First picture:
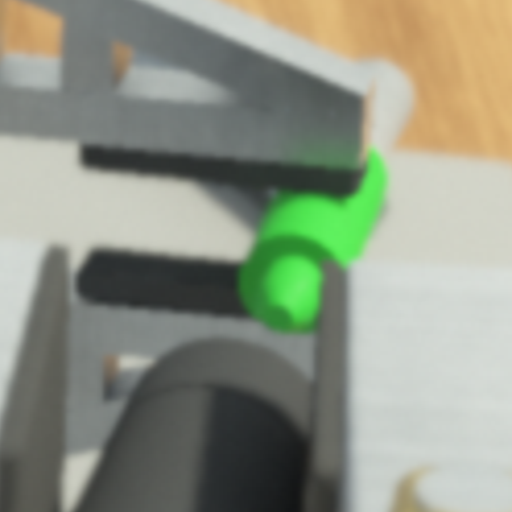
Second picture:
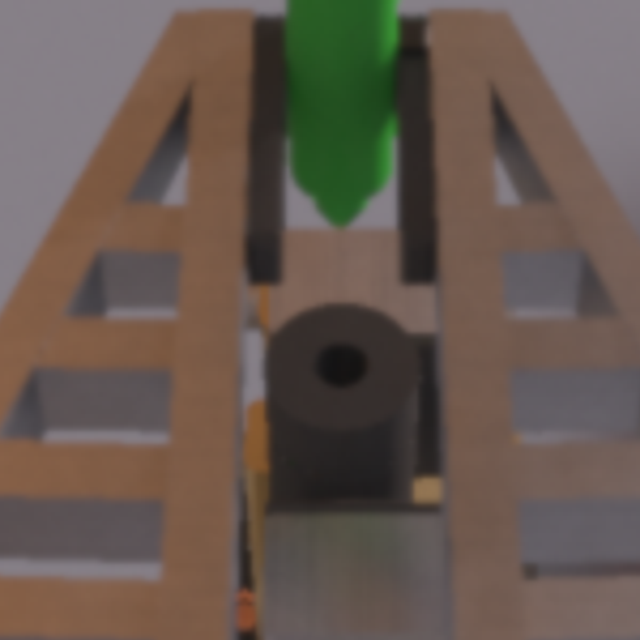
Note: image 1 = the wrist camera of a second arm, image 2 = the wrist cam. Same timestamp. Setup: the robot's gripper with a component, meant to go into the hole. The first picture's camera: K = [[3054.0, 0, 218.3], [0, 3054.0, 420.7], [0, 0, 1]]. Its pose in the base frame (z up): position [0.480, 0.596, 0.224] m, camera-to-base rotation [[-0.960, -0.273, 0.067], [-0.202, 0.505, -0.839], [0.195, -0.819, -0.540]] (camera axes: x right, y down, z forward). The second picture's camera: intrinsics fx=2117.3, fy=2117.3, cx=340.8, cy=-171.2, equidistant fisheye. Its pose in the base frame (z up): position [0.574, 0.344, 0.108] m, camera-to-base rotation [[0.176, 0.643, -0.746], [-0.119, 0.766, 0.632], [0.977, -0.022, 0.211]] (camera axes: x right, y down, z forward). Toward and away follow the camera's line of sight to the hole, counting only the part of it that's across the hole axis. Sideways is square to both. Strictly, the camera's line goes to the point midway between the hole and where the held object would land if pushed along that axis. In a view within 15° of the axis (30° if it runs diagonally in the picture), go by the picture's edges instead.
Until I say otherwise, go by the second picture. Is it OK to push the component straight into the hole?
Yes. It's lined up and straight, so slide it straight in.
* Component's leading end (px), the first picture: (278, 317)
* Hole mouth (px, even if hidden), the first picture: (227, 434)
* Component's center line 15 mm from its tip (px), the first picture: (318, 225)
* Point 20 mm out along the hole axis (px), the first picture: (287, 293)
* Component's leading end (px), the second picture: (340, 217)
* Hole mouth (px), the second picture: (341, 365)
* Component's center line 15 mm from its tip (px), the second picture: (341, 57)
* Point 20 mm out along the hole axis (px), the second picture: (341, 182)
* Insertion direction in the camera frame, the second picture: [0.00, 0.76, 0.65]
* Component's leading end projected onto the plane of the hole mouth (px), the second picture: (340, 364)
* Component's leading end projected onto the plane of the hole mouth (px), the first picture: (228, 435)
